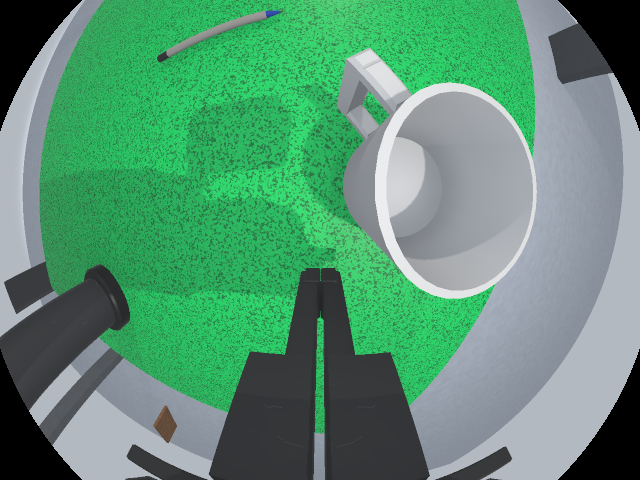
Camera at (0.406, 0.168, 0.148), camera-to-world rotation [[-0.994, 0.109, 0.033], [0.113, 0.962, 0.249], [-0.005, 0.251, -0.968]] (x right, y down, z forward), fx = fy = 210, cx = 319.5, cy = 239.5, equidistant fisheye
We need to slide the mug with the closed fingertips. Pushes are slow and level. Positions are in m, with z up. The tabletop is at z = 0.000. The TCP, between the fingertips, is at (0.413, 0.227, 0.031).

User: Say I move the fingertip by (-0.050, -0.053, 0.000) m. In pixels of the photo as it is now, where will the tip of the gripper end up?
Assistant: (397, 191)

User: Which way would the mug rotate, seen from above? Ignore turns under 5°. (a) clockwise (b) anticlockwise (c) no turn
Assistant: c

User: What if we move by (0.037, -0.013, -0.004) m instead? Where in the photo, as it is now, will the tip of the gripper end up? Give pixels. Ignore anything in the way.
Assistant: (259, 269)

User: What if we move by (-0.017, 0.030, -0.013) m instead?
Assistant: (348, 310)

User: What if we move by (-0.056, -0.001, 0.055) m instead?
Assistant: (451, 323)
